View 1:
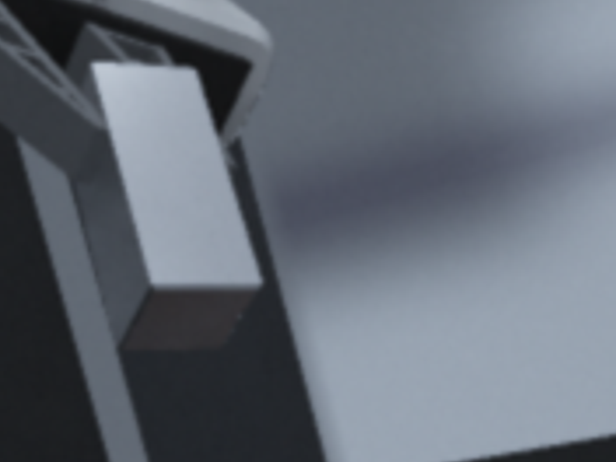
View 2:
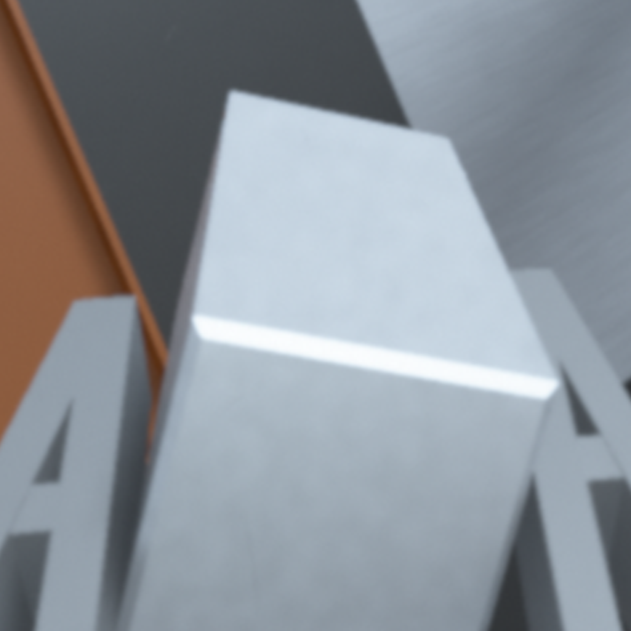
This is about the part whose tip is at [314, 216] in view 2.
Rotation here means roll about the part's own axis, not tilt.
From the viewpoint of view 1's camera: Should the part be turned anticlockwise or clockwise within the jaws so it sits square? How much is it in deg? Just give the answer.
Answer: Clockwise, 16°
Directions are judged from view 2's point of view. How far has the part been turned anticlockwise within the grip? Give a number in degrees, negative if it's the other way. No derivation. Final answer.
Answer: -16
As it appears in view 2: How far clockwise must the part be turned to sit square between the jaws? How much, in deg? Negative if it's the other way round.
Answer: -16
